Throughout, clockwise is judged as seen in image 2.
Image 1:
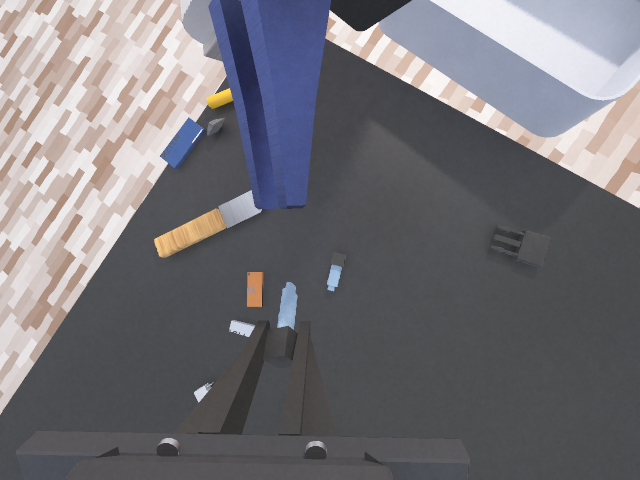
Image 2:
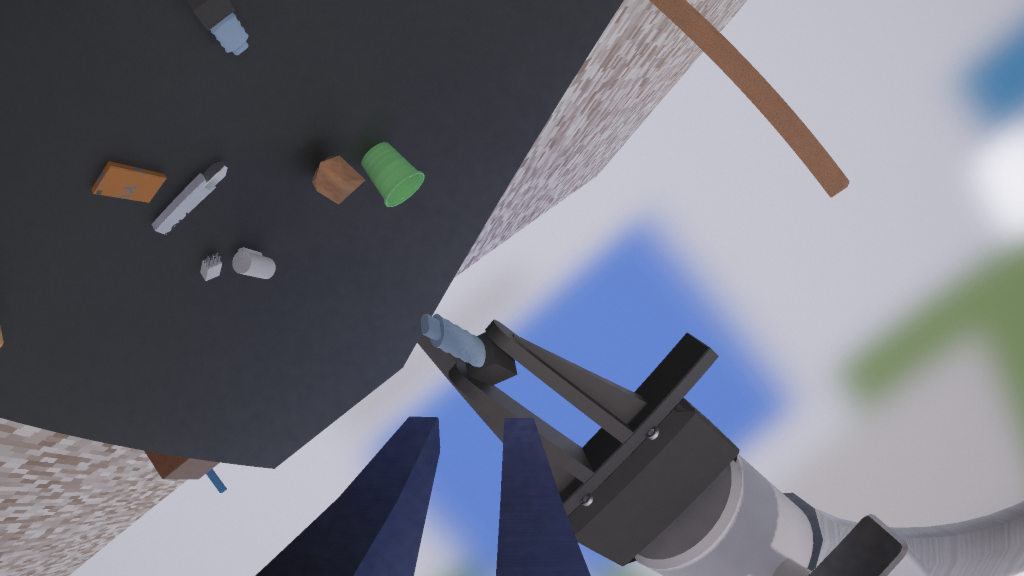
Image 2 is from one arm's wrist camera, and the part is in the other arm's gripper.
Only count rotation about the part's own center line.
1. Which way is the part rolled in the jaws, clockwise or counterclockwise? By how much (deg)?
Clockwise, 26.7 degrees
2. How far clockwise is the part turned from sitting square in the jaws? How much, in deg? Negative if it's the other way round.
26.7
